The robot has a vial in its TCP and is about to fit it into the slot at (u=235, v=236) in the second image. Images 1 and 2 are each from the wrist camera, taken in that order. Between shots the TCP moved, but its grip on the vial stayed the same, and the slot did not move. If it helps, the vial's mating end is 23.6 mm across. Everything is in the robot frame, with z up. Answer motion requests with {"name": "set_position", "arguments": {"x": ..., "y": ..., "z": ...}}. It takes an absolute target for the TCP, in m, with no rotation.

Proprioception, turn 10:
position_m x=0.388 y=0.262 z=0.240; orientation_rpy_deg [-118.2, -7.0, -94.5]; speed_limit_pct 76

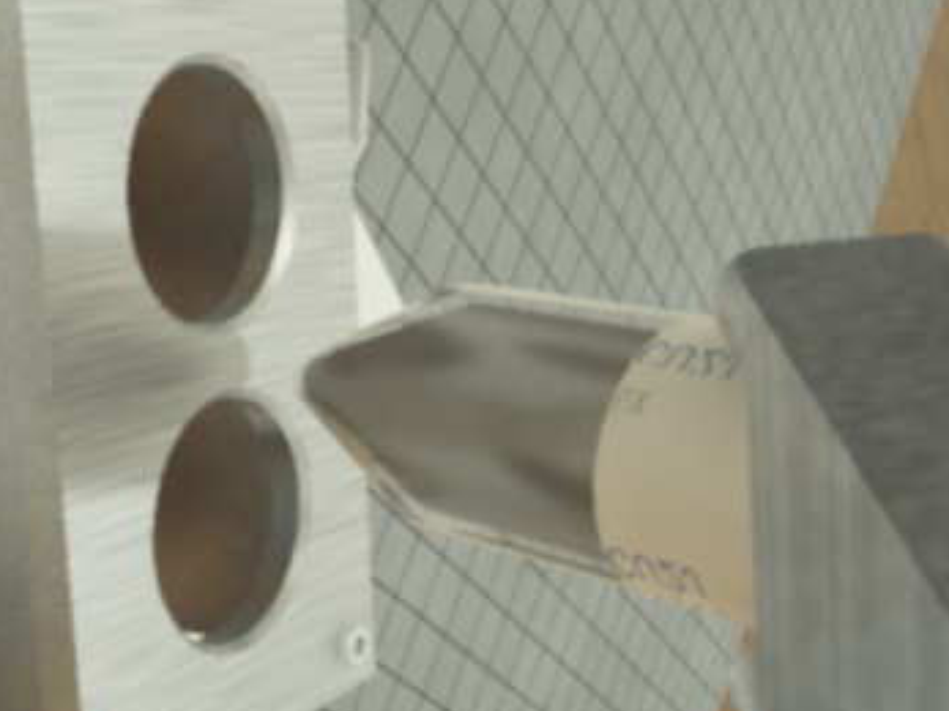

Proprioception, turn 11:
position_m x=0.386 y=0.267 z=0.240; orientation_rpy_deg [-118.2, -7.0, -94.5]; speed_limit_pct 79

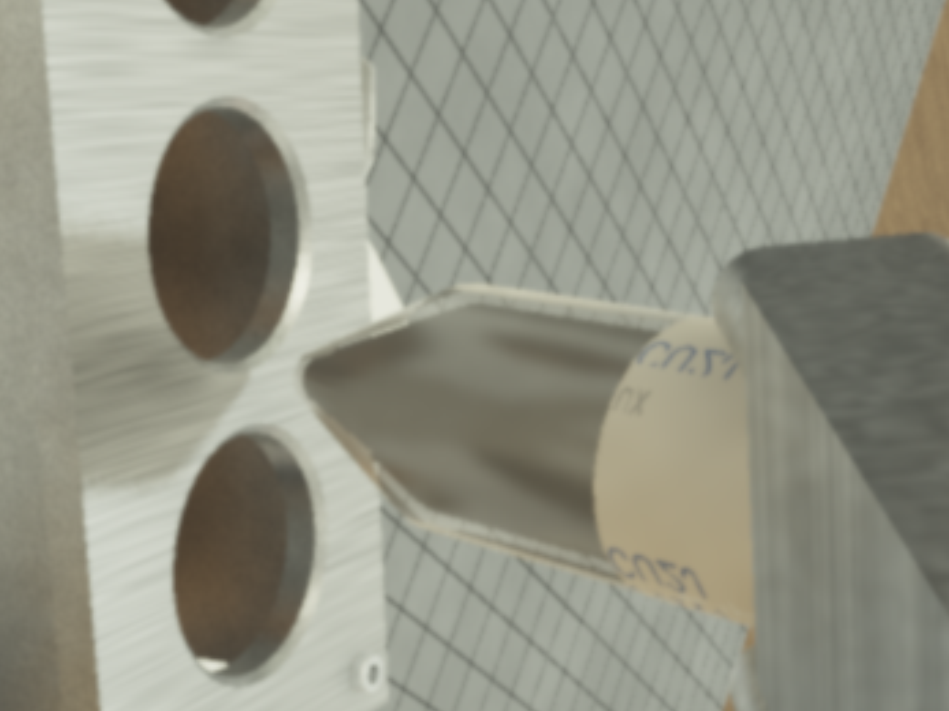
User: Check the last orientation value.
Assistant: [-118.2, -7.0, -94.5]
